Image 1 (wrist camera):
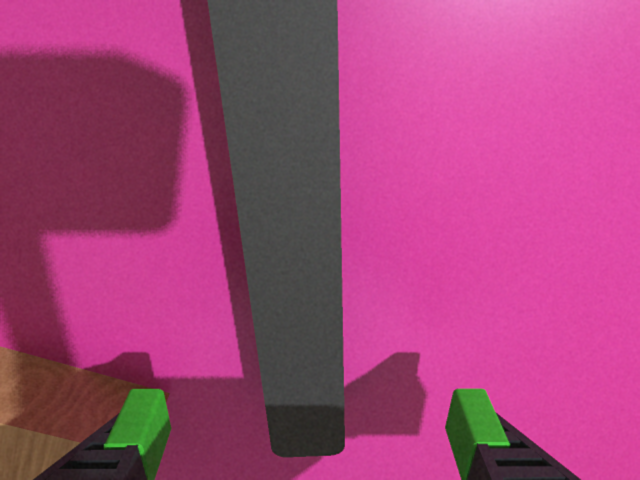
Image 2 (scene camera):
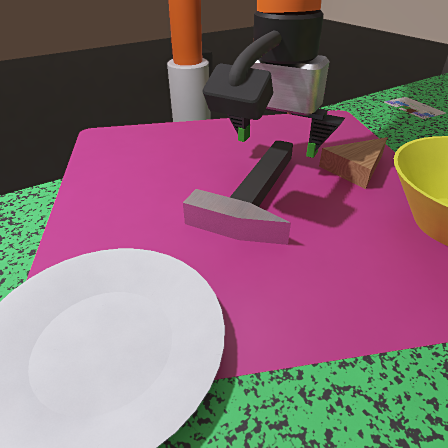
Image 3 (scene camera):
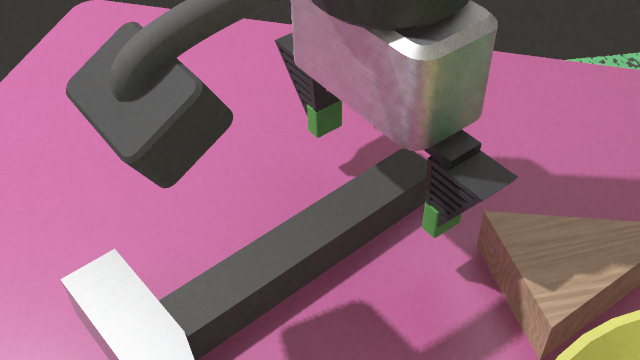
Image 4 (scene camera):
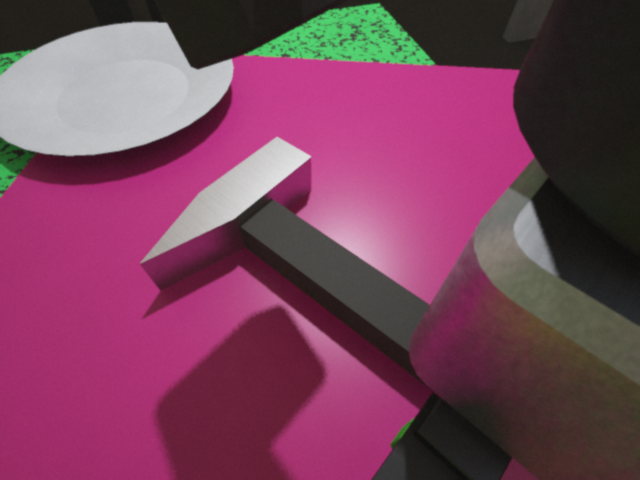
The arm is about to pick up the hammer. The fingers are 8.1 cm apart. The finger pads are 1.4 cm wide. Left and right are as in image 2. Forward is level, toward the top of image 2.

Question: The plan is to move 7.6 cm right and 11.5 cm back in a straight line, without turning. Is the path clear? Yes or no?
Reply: No
